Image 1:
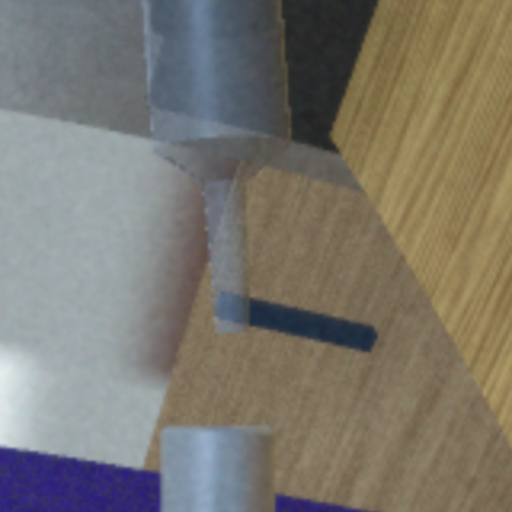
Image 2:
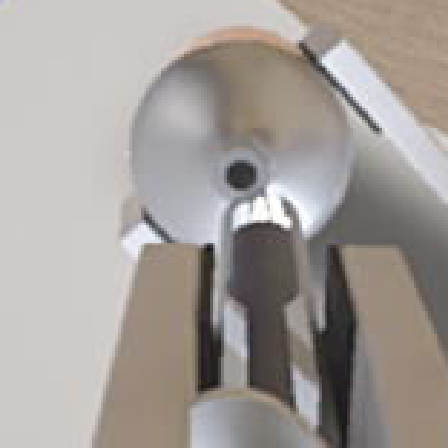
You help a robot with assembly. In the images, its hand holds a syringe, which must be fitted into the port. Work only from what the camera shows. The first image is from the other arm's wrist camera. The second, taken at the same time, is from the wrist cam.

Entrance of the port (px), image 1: (218, 427)
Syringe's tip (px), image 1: (233, 332)
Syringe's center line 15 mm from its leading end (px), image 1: (222, 156)
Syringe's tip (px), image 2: (258, 194)
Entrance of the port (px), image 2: (241, 175)
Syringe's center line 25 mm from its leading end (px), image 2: (262, 252)
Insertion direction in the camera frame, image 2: [-0.01, -0.24, 0.97]
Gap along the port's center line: 0.008 m
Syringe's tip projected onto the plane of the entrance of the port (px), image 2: (257, 184)
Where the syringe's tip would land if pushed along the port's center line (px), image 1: (232, 427)
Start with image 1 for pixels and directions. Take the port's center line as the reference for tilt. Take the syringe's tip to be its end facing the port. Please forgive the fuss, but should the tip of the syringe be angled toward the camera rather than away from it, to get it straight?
Yes
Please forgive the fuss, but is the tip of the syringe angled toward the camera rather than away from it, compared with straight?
No
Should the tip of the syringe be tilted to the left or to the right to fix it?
The tip should be tilted to the left.
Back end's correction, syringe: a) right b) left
a
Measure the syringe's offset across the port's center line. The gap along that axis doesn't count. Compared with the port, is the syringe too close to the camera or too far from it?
Too close
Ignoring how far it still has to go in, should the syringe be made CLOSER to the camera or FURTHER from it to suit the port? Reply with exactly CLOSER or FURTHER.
FURTHER
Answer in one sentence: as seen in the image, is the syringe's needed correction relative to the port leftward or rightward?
Its needed correction is leftward.
